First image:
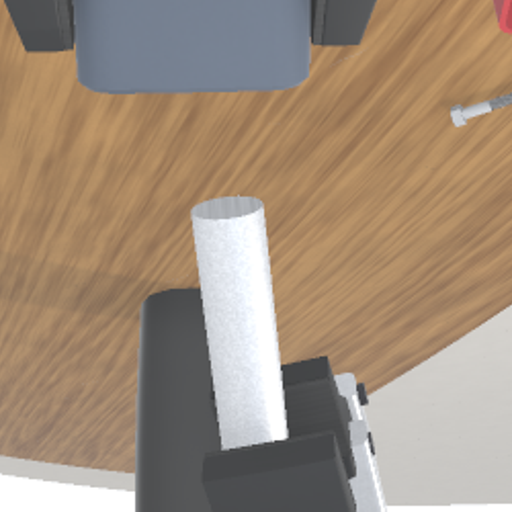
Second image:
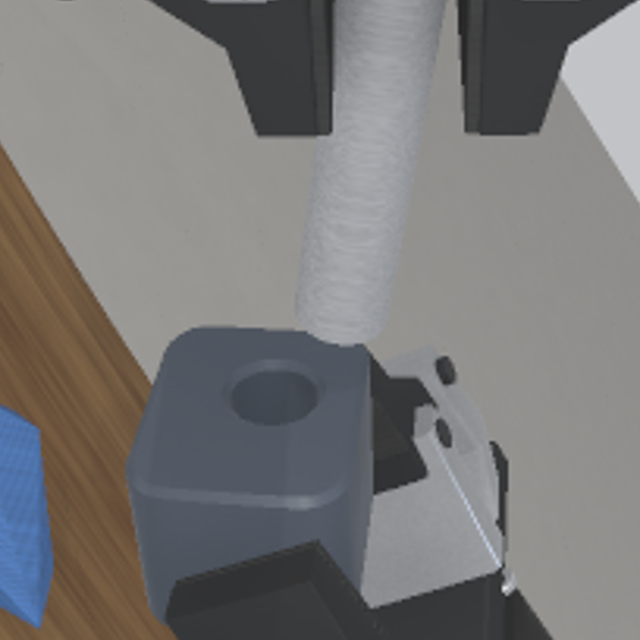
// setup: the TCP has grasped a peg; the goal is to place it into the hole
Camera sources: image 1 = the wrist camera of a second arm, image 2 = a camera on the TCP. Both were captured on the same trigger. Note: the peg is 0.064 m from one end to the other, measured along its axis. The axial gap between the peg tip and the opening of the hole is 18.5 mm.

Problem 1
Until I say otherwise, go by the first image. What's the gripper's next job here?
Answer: Swing the peg's back end 6° left and 9° to the far side, pivoting on its tip. Move the peg 8 mm left and 10 mm to the far side. Then slide it straight in.
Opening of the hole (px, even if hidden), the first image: (173, 69)
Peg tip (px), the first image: (226, 207)
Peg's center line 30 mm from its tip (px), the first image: (247, 383)
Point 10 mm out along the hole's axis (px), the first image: (174, 130)
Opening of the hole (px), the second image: (273, 391)
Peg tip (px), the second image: (340, 311)
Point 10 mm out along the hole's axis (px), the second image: (269, 327)
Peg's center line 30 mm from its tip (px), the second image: (375, 93)
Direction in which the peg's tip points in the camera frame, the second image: [-0.15, 0.85, 0.50]
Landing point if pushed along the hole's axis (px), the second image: (346, 434)
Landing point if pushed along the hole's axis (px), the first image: (225, 90)
